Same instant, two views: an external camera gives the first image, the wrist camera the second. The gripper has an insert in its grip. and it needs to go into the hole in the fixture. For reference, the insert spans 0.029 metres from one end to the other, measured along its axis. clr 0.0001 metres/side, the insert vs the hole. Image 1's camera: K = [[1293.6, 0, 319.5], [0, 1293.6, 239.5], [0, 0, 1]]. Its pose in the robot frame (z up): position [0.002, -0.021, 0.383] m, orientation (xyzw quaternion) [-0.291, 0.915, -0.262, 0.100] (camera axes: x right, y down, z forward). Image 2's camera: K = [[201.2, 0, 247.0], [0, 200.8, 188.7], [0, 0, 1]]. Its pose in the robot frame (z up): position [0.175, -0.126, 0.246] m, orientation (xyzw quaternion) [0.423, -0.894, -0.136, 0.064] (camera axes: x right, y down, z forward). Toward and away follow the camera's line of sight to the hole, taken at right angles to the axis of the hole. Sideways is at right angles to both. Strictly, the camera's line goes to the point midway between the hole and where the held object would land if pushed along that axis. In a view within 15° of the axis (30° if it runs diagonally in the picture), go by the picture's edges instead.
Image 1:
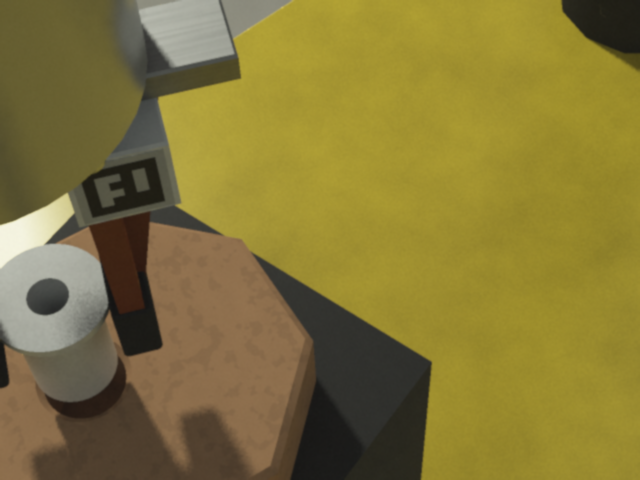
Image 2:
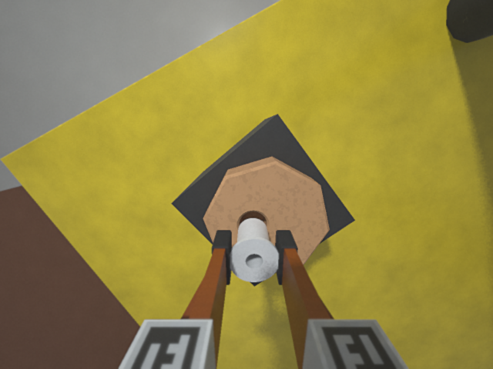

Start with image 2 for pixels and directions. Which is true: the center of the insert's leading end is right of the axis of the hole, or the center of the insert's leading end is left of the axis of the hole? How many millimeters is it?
left, 0.5 mm
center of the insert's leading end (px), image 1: [75, 363]
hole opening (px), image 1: [83, 377]
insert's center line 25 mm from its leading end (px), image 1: [51, 306]
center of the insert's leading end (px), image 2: [252, 231]
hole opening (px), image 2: [253, 225]
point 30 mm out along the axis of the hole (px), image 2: [254, 252]
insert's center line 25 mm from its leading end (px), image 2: [253, 256]
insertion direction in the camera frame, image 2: [0.00, -0.30, 0.95]
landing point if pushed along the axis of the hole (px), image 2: [252, 225]
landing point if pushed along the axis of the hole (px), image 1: [82, 379]
